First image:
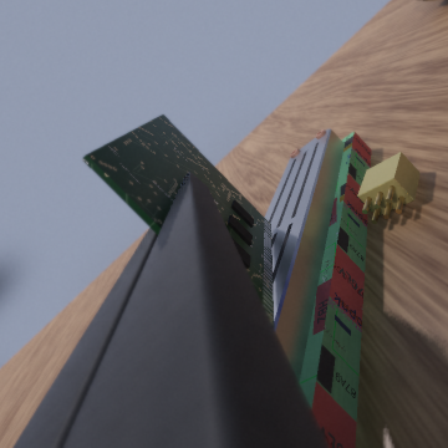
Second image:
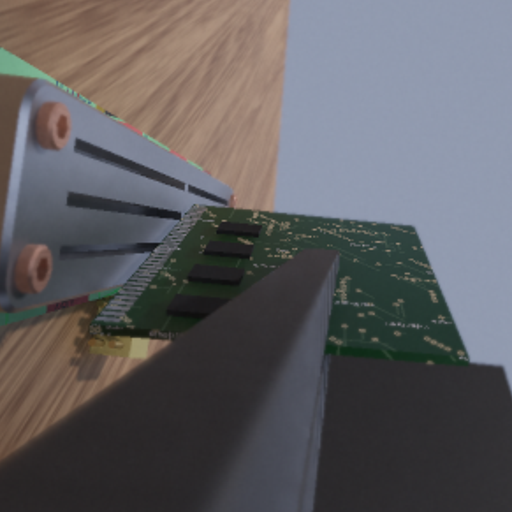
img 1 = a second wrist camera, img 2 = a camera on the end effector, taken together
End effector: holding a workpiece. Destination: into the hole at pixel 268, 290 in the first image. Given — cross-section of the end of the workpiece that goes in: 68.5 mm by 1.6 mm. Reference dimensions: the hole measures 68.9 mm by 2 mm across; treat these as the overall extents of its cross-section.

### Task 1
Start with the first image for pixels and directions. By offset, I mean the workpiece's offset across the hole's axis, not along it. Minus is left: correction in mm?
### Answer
-5 mm
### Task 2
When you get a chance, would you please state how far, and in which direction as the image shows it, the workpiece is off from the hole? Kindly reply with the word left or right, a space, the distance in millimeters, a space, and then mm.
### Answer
right 5 mm
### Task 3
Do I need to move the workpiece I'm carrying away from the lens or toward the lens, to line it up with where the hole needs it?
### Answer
I need to move it toward the lens.
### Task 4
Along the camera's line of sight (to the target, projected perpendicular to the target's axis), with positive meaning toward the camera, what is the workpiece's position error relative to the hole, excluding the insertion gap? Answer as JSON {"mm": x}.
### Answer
{"mm": -5}
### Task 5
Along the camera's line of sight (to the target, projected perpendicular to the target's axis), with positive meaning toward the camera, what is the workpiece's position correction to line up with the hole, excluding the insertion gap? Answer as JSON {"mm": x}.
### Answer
{"mm": 5}
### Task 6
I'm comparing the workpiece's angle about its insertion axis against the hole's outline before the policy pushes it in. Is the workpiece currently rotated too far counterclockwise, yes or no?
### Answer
Yes.
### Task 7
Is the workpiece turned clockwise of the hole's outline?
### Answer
No.
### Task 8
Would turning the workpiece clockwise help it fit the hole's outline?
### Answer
Yes.
